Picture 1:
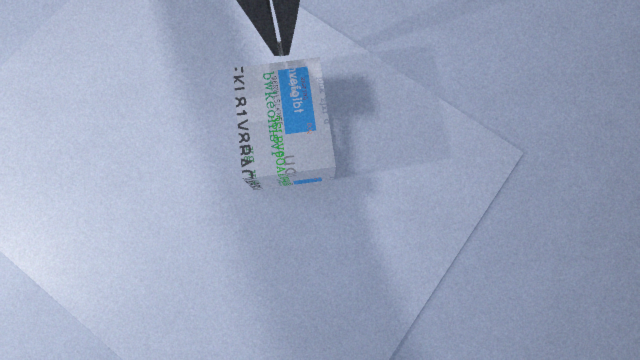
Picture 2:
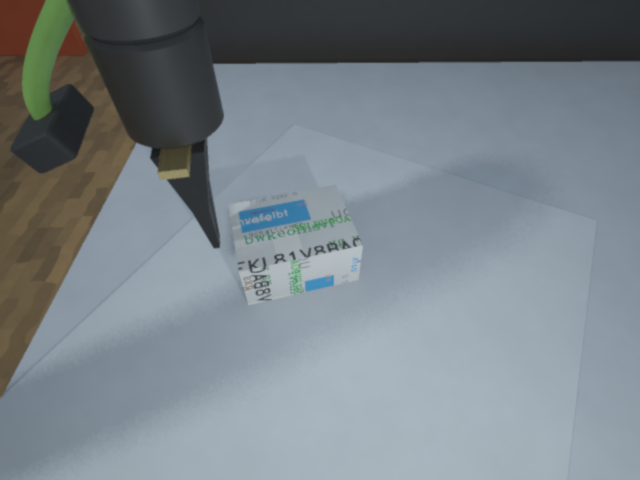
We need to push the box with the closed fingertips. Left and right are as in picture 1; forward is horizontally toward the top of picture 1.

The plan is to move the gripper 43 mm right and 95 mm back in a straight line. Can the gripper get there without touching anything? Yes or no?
No
